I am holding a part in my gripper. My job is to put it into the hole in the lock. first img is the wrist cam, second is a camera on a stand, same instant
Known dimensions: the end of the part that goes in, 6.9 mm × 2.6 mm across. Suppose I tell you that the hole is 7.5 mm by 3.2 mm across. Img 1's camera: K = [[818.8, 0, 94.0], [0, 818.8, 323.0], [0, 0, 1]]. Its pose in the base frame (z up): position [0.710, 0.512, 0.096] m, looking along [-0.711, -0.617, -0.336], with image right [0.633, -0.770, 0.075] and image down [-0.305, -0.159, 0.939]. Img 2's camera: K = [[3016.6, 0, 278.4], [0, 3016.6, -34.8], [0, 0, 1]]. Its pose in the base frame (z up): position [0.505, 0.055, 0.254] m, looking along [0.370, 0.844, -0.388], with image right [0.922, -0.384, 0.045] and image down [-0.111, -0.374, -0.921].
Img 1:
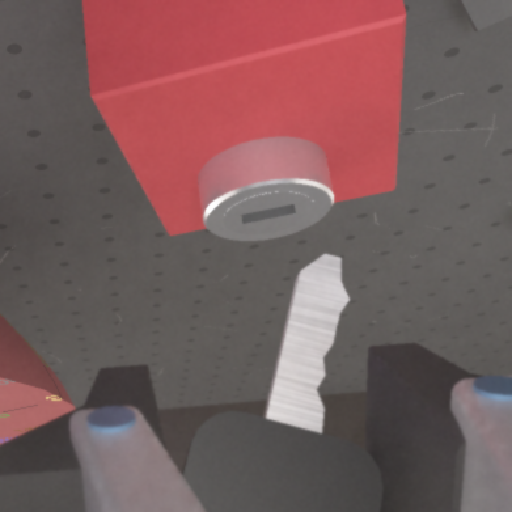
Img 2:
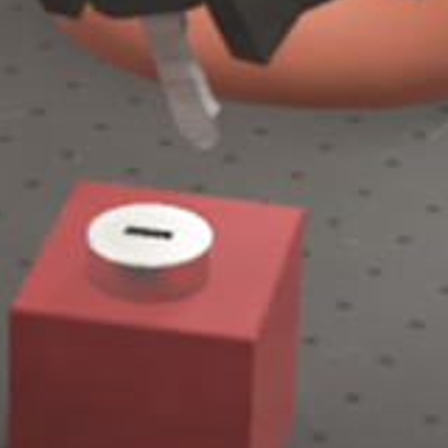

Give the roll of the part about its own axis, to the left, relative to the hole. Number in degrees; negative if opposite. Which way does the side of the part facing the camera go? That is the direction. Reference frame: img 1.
-16

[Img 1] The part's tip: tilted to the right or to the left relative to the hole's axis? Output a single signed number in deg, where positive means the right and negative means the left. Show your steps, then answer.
Tip at (330,259)
30 mm back along its center line: (277,492)
If it were straight, that would be at (375,499)
The difference has a component of 95.6 px to the left
At about 8.9 px/mm, that's 95.6 / 8.9 = 10.7 mm
Its rear end leans asin(10.7 / 30) = 21° that way, so its tip points to the right
Answer: 21

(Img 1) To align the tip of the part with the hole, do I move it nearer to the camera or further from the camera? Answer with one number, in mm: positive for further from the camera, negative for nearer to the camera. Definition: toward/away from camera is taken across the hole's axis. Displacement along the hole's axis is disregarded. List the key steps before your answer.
Img 1: tip at (330,259), hole at (268,214)
Img 2: tip at (209,144), hole at (149,233)
Let g be the gap along the axis, d the offset away from img 1's camera, and s the offset to the right in img 1
s ≈ 6.9 mm
In img 1 it looks 7.0 mm out along the axis: 0.9 g + 0.43 d - 0.01 s = 7.0
In img 2 it looks 13.4 mm out along the axis: 0.88 g - 0.46 d - 0.1 s = 13.4
Solving: g = 11.7 mm, d = -8.2 mm
Answer: 8.2
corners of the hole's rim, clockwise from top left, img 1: (240,214), (294,203), (295,213), (243,223)
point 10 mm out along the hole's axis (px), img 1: (278,278)
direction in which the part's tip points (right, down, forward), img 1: [0.27, -0.93, 0.23]
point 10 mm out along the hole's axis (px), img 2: (151,172)
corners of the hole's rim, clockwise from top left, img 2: (126,225), (176,231), (171,241), (121,234)
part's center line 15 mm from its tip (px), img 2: (177,53)
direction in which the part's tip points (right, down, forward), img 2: [0.31, 0.90, 0.30]
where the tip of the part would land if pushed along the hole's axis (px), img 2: (206,214)
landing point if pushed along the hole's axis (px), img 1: (315,177)

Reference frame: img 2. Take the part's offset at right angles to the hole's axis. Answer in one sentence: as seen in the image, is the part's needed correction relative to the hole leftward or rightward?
Its needed correction is leftward.

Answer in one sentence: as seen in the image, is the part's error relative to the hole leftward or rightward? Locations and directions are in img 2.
Its error is rightward.
